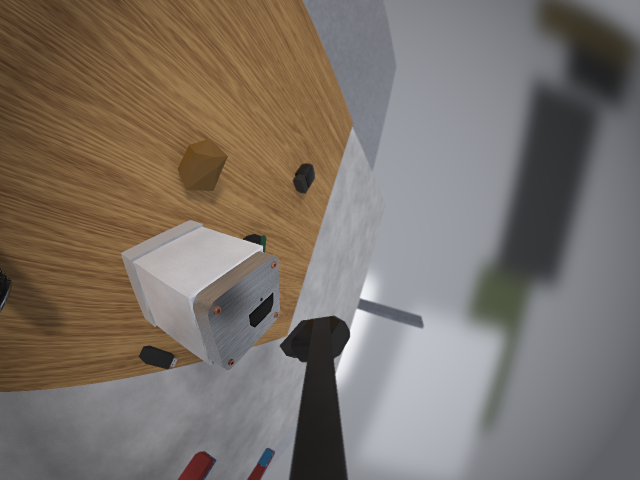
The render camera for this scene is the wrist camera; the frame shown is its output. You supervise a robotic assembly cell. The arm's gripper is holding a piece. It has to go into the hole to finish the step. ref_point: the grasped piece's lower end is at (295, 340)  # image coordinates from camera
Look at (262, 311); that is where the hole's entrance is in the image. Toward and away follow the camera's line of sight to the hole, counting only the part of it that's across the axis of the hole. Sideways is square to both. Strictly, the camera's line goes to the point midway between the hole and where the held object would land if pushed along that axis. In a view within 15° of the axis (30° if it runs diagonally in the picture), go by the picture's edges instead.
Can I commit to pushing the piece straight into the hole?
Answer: Not yet. Tilt the piece's back end 19° down in the image and 30° away from the camera, pivoting on its leading end. Shift the piece 8.0 mm up in the image and 10.8 mm toward the camera. Then push it straight in.
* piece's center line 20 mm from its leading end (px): (322, 339)
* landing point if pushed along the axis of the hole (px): (264, 326)
